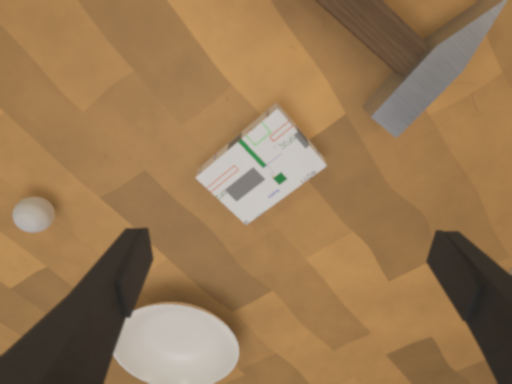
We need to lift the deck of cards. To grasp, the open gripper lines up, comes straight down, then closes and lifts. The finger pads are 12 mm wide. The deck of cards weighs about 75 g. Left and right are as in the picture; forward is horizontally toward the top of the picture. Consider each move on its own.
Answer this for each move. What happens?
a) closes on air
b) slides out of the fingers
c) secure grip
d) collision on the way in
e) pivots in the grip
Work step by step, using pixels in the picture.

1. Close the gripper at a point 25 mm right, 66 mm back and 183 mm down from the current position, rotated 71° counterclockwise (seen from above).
Open fingertips: [281, 212] and [320, 128]
Their height above the table: 10 mm
Way in: clear.
The fingers overlap it by 7 mm from their tips.
They meet a corner or a slope.
That's too steep for friction to hold.
Answer: b

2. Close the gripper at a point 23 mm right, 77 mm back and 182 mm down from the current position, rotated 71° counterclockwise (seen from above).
Open fingertips: [279, 222] and [317, 142]
Their height above the table: 11 mm
Way in: clear.
The fingers overlap it by 7 mm from their tips.
They meet a corner or a slope.
That's too steep for friction to hold.
Answer: b

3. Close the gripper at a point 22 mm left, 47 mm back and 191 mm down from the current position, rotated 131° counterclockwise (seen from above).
Open fingertips: [207, 110] and [274, 181]
Their height above the table: 2 mm
Way in: a finger hits the deck of cards at [281, 186].
Answer: d

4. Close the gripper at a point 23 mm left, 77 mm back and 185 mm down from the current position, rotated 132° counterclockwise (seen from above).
Open fingertips: [208, 149] and [273, 212]
Their height above the table: 7 mm
Way in: clear.
The fingers overlap it by 10 mm from their tips.
Width at the pads: 61 mm
Once gripped, the pads press on it head-on.
Weight: about 75 g
Center of mass: [260, 167], 21 mm horizontally from the middle of where it's gripped
The pads can hold that.
Answer: c

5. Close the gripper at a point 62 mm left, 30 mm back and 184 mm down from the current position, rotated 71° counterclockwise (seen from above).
Open fingertips: [179, 173] and [206, 79]
Their height above the table: 8 mm
Way in: clear.
Between the pads: nothing. They close 7 mm to the side of it.
Answer: a

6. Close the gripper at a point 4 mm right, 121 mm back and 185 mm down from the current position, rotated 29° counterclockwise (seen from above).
Open fingertips: [233, 242] and [313, 207]
Their height above the table: 8 mm
Way in: clear.
Between the pads: nothing. They close 11 mm to the side of it.
Answer: a

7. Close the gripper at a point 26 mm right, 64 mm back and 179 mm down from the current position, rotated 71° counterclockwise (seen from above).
Open fingertips: [283, 211] and [322, 126]
Their height above the table: 13 mm
Way in: clear.
The fingers overlap it by 4 mm from their tips.
They meet a corner or a slope.
That's too steep for friction to hold.
Answer: b

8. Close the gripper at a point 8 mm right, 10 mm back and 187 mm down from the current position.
Open fingertips: [227, 103] and [334, 104]
Their height above the table: 6 mm
Way in: clear.
The fingers overlap it by 12 mm from their tips.
They meet a corner or a slope.
That's too steep for friction to hold.
Answer: b
